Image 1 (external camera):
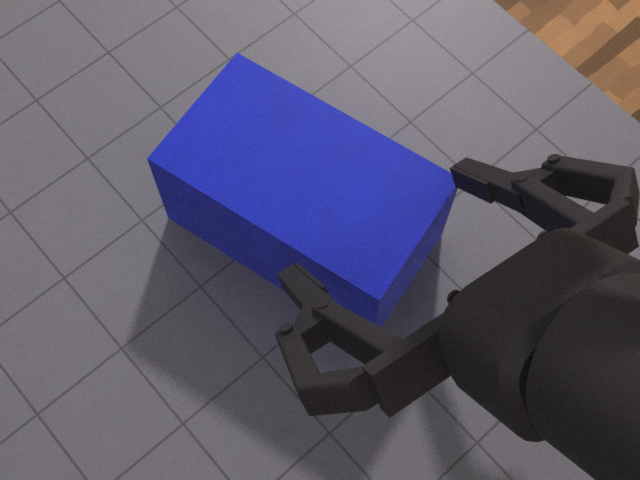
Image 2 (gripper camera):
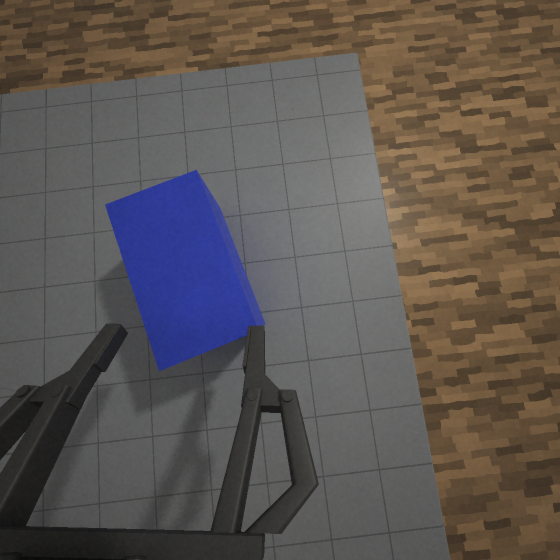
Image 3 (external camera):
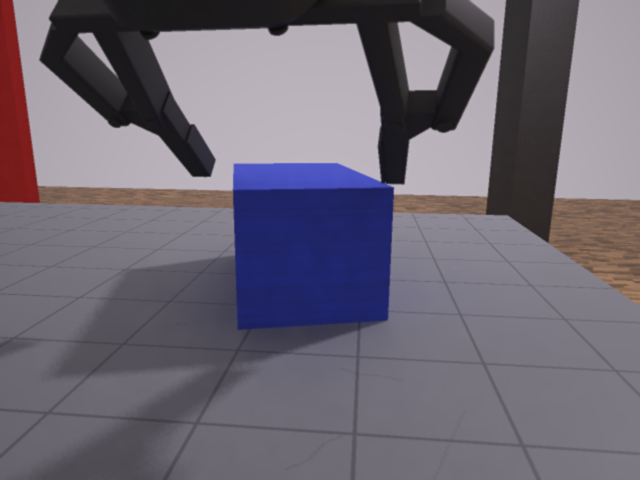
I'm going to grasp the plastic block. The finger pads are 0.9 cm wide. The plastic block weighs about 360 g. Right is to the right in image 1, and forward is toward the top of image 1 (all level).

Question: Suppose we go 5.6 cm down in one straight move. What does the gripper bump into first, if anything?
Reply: The plastic block
